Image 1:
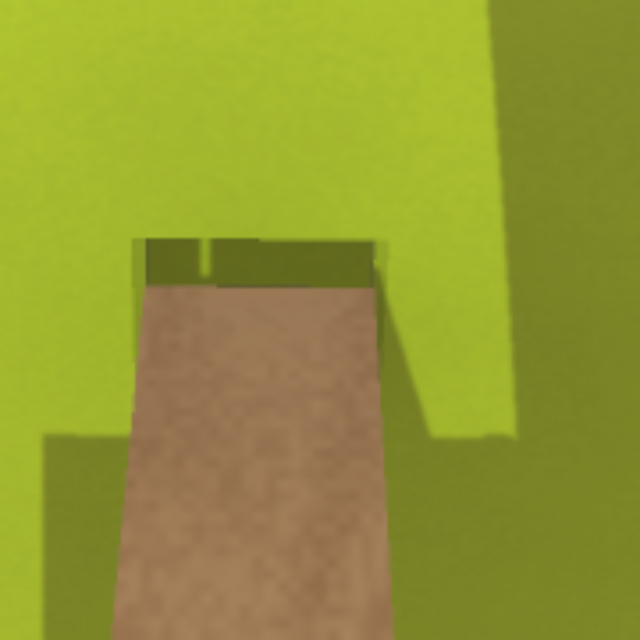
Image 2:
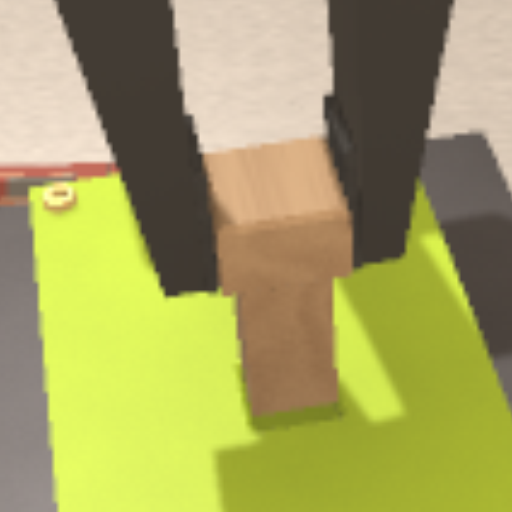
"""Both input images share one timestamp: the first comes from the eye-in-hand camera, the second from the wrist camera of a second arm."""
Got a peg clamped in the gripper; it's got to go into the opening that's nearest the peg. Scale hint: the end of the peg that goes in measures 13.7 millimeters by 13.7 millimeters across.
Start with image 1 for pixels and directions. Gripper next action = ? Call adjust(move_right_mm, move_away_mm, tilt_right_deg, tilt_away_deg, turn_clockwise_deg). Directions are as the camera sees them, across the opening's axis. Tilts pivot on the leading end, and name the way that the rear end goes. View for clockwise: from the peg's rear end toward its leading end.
adjust(0.0, 0.0, 0, 0, 0)
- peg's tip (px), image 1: (257, 360)
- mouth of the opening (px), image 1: (258, 330)
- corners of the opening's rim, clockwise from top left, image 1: (144, 247), (375, 250), (366, 408), (147, 406)
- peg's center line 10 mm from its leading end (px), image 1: (255, 510)
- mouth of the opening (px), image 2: (289, 390)
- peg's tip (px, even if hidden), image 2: (288, 381)
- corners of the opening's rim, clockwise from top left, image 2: (239, 367), (323, 352), (340, 414), (253, 429)
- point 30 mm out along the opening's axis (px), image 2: (277, 253)
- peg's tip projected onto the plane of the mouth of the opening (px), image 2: (289, 390)
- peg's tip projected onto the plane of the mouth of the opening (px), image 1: (258, 330)
